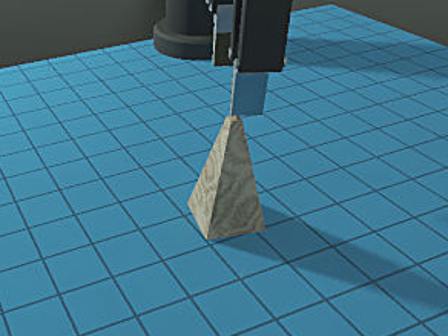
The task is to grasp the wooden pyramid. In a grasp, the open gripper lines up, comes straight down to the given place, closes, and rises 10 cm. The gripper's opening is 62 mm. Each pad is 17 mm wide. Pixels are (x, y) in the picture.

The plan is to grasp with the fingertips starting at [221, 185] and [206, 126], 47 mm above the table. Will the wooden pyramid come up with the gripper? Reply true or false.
true
